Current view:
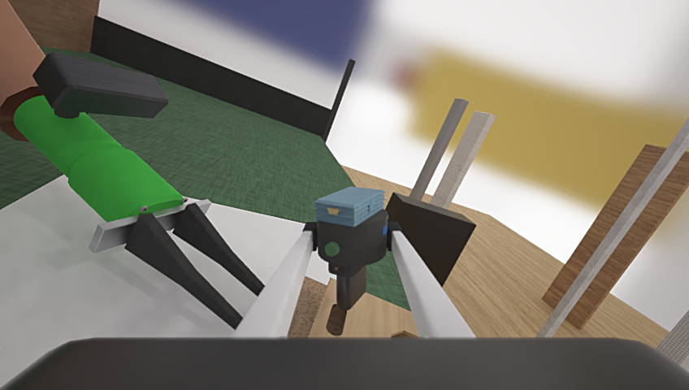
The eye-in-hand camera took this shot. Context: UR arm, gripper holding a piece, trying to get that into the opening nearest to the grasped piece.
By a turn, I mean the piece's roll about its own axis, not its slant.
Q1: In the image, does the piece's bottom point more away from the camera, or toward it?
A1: Away

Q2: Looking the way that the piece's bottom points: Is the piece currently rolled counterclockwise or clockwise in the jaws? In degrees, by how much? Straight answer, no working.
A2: 28° clockwise

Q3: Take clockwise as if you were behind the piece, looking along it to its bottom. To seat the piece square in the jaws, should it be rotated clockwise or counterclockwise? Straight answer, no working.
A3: Counterclockwise
